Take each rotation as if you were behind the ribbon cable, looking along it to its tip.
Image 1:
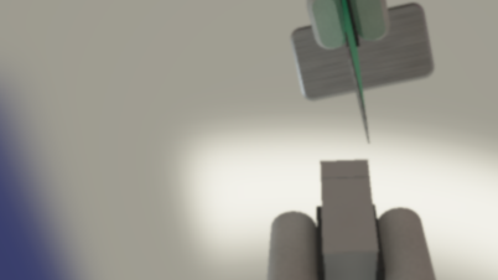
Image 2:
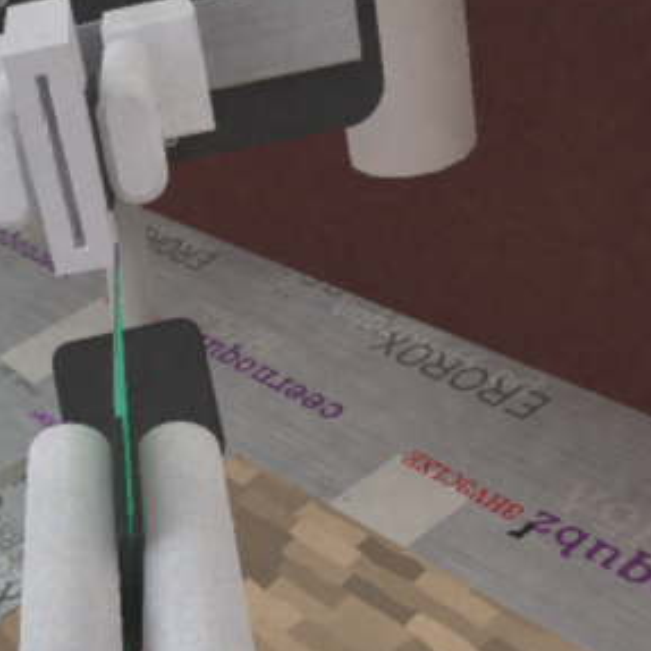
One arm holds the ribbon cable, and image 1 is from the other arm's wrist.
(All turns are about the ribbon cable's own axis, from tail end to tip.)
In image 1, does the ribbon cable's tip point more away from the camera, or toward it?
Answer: toward
